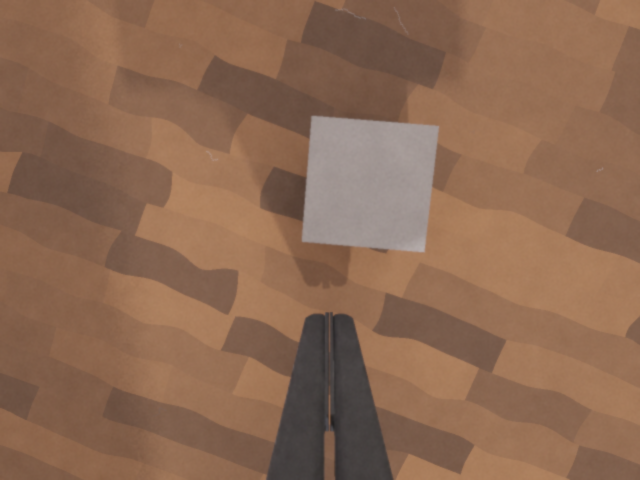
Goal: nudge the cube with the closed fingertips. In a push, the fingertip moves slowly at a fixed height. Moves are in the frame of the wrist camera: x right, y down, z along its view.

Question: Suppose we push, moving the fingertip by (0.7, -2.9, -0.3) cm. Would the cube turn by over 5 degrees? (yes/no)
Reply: no
